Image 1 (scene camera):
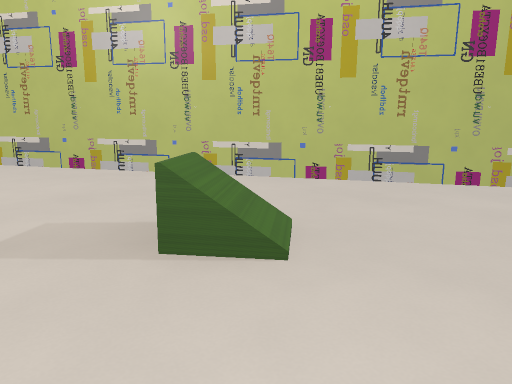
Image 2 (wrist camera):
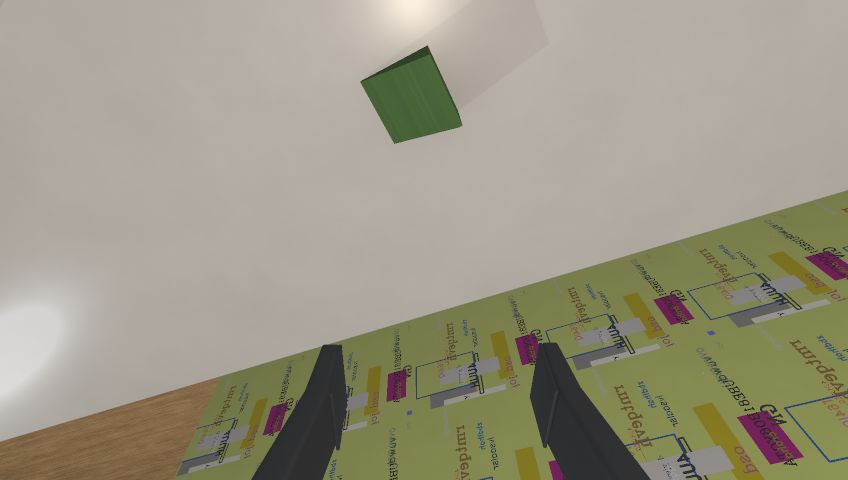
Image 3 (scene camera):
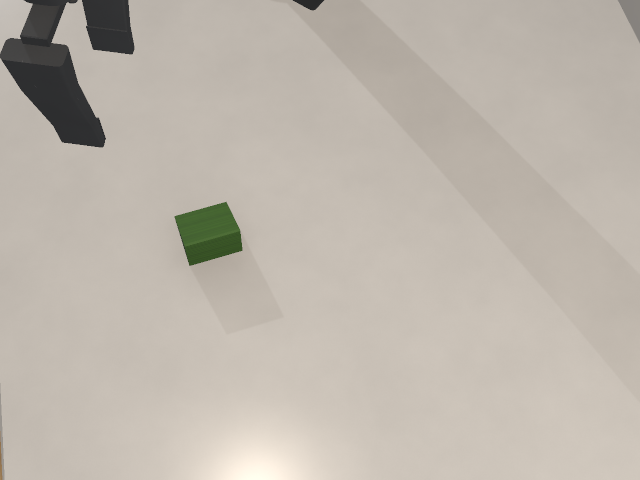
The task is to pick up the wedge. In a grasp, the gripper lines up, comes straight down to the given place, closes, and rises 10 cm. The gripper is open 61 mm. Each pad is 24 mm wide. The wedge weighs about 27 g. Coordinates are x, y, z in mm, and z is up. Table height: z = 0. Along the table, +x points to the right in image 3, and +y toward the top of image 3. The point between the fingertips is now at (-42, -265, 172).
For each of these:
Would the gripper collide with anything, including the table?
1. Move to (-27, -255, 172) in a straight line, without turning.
No.
